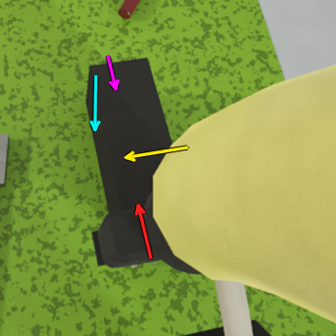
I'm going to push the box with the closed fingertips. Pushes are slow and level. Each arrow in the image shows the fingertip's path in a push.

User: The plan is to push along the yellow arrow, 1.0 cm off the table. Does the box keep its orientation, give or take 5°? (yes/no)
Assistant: yes
